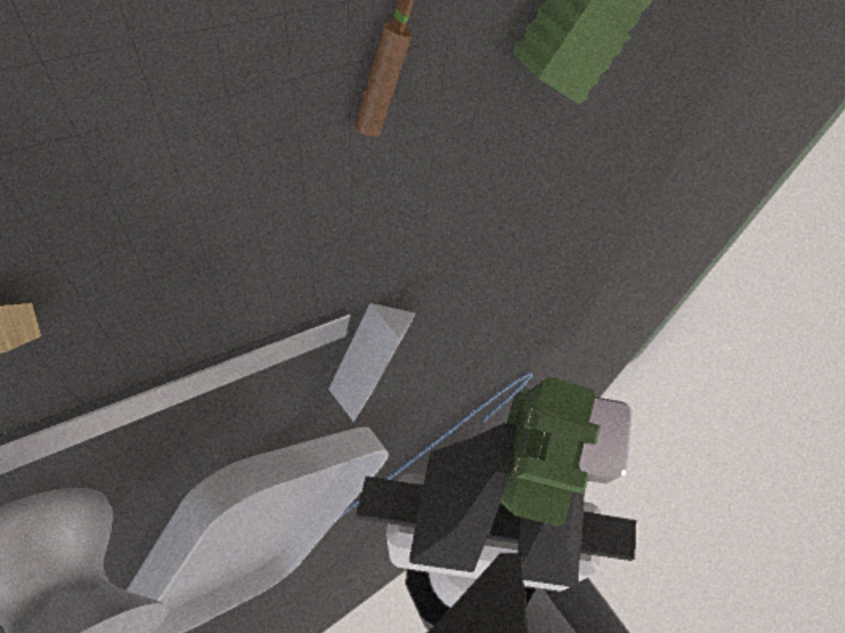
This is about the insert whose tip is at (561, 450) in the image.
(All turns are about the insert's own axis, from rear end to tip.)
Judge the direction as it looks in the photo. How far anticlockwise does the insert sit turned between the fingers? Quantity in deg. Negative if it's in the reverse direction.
-5
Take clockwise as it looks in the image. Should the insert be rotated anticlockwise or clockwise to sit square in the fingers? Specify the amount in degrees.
Anticlockwise, 5°
